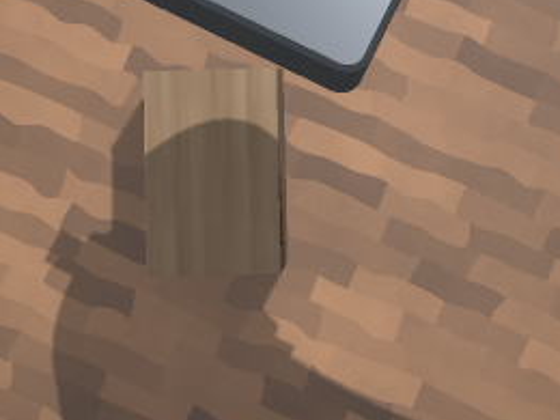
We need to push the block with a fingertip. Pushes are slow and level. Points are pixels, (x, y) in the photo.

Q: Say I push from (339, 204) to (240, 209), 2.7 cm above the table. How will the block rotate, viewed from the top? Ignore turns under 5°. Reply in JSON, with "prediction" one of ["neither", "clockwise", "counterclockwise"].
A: {"prediction": "clockwise"}
